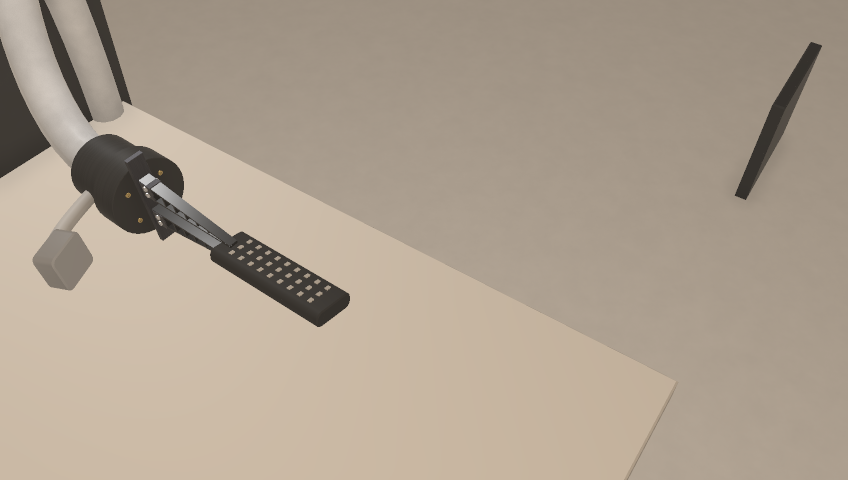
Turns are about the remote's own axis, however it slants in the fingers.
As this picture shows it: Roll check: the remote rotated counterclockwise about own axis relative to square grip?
no
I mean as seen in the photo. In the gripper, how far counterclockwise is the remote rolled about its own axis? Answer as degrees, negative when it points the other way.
-12
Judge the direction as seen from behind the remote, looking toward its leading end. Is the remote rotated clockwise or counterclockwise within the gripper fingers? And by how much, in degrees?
counterclockwise, 12°
